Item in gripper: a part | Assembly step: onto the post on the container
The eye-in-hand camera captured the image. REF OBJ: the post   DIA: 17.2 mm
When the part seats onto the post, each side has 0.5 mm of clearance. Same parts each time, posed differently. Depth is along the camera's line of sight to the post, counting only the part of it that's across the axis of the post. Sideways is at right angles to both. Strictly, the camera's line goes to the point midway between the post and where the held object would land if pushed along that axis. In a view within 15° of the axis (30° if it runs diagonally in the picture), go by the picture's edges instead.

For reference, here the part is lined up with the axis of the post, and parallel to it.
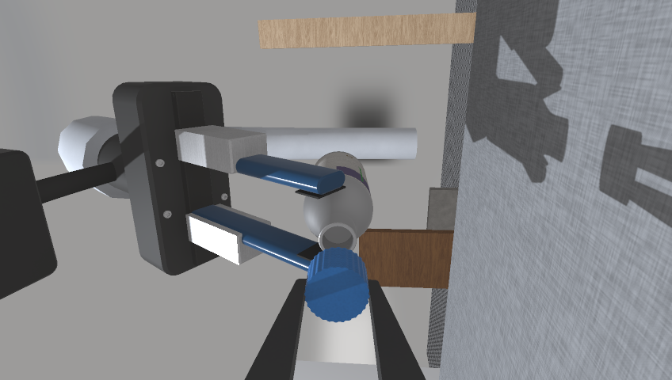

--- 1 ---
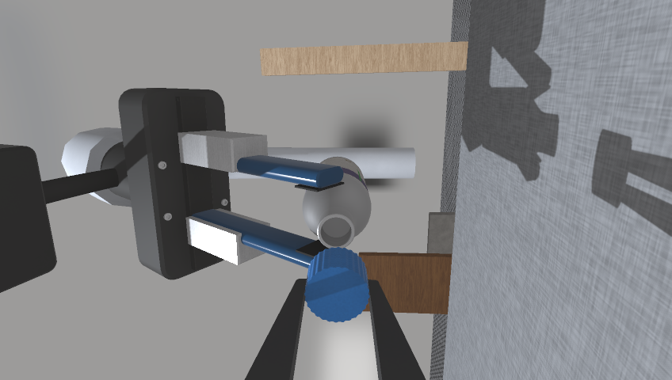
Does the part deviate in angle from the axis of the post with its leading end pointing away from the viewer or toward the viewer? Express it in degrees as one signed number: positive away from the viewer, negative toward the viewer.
-4
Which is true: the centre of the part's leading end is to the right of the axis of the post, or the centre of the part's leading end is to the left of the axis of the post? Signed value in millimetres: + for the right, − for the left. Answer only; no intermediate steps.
0.8
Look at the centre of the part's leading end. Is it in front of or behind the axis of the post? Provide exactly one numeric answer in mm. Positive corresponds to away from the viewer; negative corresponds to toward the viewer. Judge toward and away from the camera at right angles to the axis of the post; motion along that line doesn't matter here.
4.9
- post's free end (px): (336, 232)
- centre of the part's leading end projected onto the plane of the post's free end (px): (337, 242)
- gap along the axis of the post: 30.1 mm

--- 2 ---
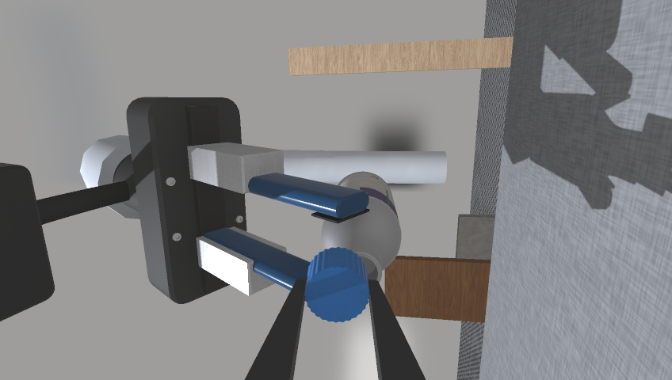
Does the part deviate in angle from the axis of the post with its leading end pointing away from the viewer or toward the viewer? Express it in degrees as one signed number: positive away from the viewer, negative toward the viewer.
-4
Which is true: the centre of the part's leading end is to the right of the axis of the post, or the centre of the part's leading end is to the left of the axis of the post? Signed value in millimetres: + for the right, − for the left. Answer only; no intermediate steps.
-8.1
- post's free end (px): (359, 273)
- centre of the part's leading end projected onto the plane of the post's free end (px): (337, 271)
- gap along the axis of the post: 1.6 mm

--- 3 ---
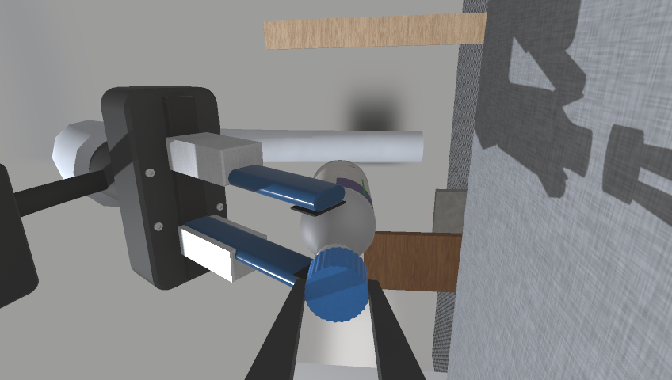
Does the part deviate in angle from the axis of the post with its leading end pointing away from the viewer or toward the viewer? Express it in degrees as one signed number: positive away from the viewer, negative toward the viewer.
1
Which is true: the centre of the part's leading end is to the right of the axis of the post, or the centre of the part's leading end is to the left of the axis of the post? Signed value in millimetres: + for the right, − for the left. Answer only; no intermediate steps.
1.1
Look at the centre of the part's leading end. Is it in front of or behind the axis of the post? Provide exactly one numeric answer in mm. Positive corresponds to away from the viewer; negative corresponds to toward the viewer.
-2.2
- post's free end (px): (335, 263)
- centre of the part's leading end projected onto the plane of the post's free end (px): (338, 258)
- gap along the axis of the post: 11.7 mm

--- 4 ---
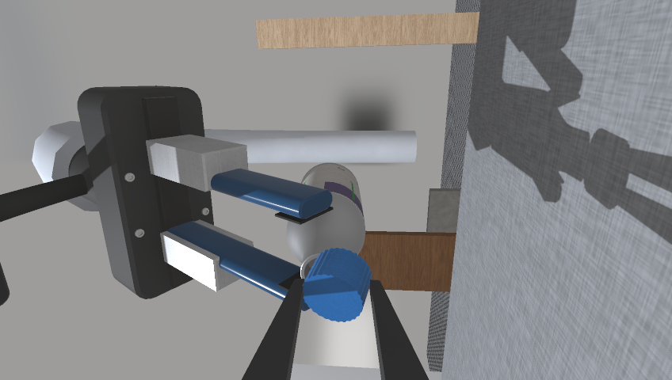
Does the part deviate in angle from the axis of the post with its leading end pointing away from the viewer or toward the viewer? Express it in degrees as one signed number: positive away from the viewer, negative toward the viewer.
-13
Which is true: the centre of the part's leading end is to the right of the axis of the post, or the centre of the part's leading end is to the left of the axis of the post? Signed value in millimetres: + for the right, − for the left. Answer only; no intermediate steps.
7.8
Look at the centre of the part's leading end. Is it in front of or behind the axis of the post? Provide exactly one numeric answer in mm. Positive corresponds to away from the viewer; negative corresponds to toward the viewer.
-3.6
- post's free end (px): (322, 273)
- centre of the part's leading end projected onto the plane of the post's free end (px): (343, 265)
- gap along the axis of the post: 4.0 mm

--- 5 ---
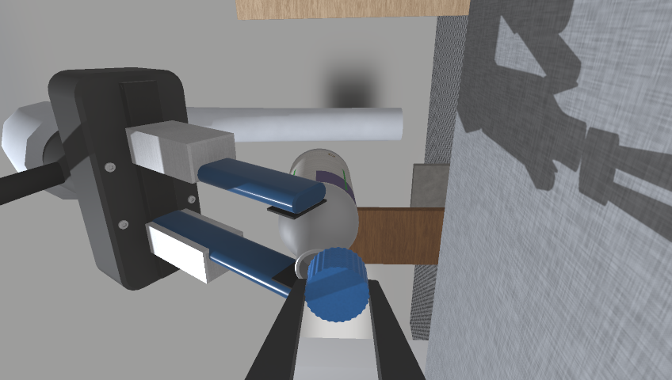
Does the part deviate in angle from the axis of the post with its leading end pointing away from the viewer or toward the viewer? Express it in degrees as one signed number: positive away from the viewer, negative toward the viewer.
4
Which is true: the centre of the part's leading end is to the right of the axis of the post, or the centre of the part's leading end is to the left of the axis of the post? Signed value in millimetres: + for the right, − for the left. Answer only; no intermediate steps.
7.3
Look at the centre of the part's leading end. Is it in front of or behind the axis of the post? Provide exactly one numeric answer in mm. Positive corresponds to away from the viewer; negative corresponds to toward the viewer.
0.5
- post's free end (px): (317, 269)
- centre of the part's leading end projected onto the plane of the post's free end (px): (337, 269)
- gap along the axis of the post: 2.3 mm

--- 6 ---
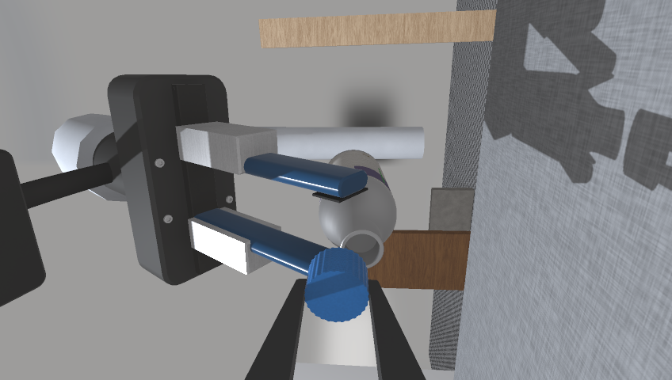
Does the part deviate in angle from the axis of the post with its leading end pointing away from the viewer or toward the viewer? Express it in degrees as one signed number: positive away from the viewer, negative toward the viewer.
-5
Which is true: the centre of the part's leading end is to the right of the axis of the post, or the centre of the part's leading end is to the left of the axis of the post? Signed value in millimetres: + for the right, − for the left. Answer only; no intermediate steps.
-9.6
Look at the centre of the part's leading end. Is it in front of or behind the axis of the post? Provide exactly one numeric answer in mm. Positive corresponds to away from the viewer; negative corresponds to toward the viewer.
4.1
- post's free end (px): (362, 250)
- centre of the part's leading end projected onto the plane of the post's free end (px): (338, 260)
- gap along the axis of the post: 8.5 mm

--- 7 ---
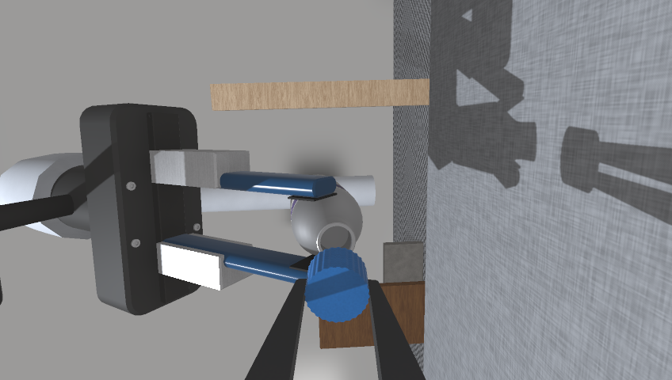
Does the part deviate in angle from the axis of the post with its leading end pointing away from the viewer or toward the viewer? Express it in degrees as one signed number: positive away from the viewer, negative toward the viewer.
-6
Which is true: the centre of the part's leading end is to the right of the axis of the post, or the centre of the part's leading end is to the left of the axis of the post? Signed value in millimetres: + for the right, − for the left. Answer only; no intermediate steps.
-4.5
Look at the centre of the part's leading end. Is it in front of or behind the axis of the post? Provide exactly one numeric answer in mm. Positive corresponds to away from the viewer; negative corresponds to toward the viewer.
4.1
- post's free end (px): (336, 241)
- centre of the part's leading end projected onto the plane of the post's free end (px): (330, 254)
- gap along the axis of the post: 22.2 mm
